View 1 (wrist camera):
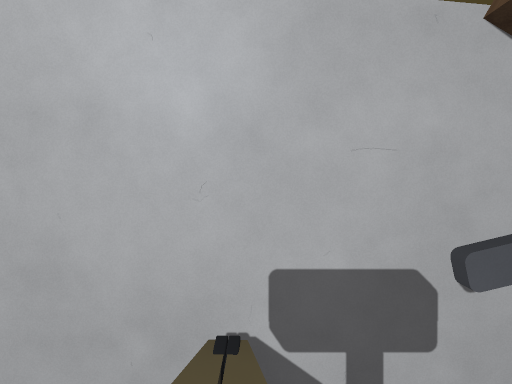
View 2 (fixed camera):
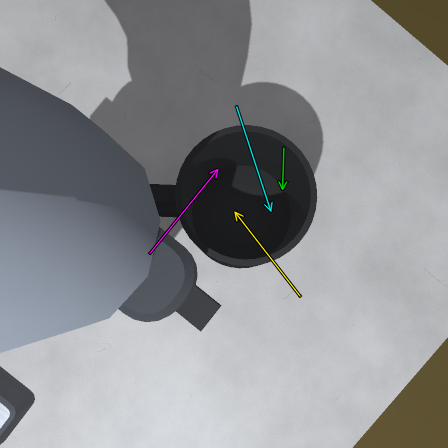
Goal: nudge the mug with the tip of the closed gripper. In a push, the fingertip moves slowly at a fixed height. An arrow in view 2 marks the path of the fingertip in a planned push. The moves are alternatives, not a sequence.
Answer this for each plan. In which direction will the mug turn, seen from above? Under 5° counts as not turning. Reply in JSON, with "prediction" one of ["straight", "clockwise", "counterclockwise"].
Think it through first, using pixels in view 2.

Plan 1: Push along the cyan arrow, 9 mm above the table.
Center of mass: (233, 206)
Path: (236, 106) to (270, 210)
Looking along the push, its line passes 26 mm left of the center of mass.
Pushing on the left turns it clockwise.
Answer: {"prediction": "clockwise"}

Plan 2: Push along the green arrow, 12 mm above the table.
Center of mass: (233, 206)
Path: (283, 147) to (282, 189)
Looking along the push, its line passes 34 mm left of the center of mass.
Pushing on the left turns it clockwise.
Answer: {"prediction": "clockwise"}
